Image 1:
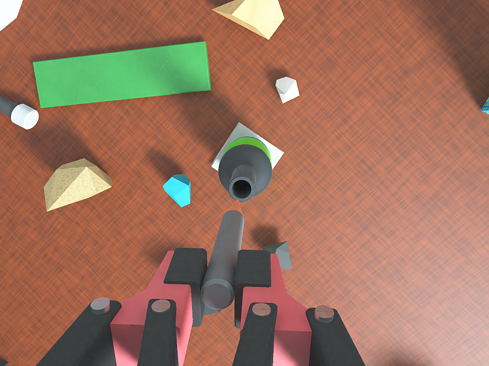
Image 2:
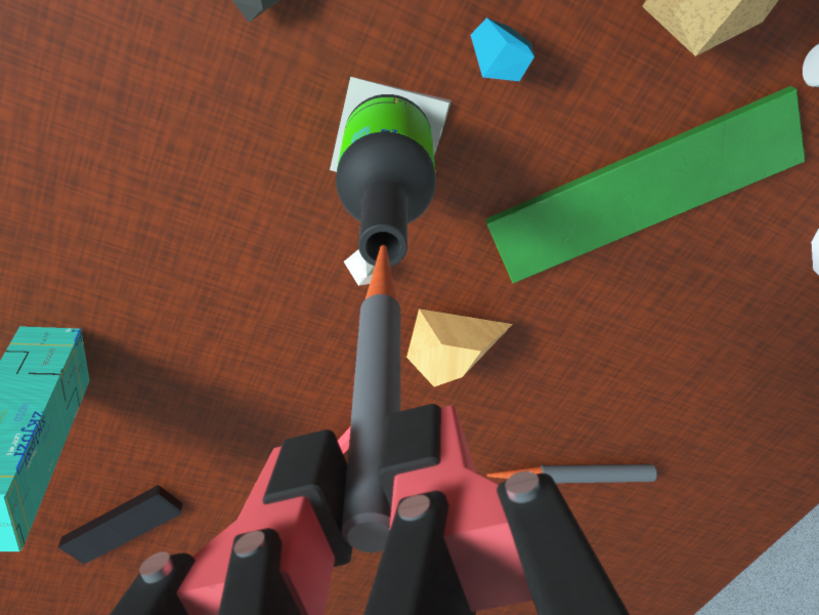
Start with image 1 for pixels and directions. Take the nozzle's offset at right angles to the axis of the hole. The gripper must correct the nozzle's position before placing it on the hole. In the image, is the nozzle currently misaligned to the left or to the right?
To the left
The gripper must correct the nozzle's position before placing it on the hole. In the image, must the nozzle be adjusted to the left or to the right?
To the right
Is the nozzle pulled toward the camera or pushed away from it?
pushed
